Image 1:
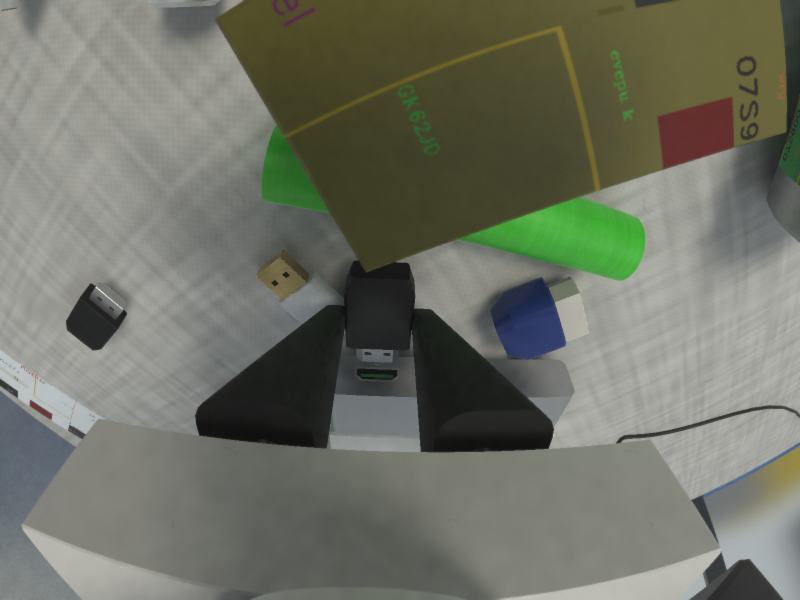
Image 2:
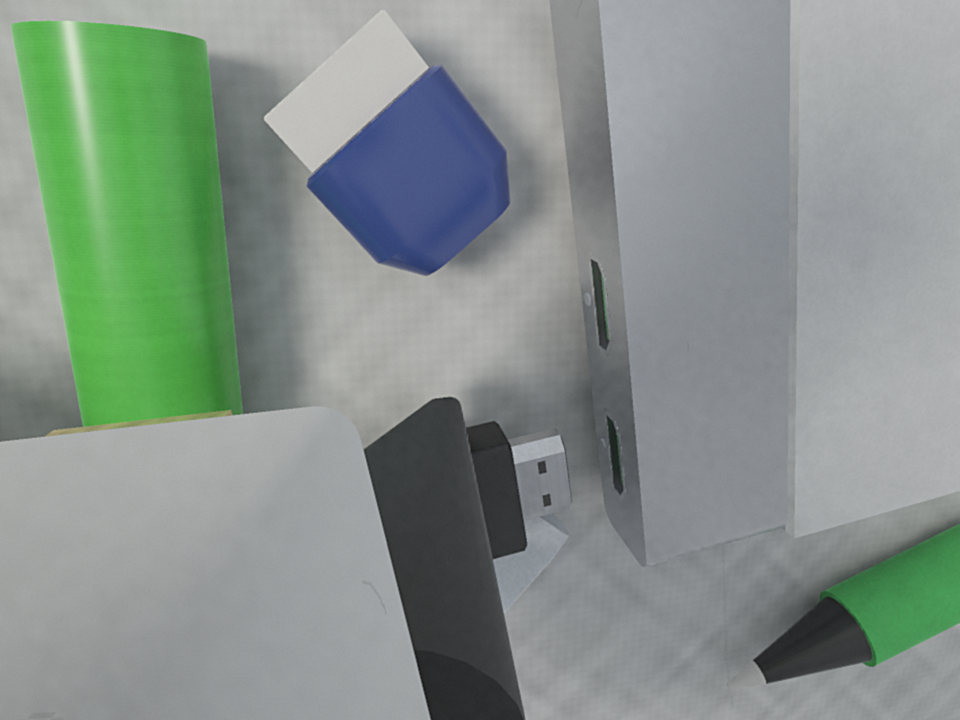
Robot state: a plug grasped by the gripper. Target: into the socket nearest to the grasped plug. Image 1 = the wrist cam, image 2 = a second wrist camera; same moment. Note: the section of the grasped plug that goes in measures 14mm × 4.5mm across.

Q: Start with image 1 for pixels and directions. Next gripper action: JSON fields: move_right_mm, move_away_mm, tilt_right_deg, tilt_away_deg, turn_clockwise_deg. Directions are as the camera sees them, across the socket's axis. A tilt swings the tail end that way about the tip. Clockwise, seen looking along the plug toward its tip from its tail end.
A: {"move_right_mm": 0.0, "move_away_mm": 0.0, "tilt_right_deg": 0, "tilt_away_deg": 0, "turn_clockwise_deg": 0}
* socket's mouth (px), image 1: [377, 374]
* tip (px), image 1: [377, 357]
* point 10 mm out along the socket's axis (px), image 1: [377, 355]
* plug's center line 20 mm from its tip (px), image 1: [379, 313]
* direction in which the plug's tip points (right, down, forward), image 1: [-0.06, 0.76, 0.65]
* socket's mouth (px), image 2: [615, 457]
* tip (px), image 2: [565, 471]
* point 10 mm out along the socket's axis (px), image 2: [559, 472]
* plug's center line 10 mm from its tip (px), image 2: [507, 485]
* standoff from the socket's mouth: 8.9 mm
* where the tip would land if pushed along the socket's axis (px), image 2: [615, 458]
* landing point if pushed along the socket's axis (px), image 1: [376, 374]
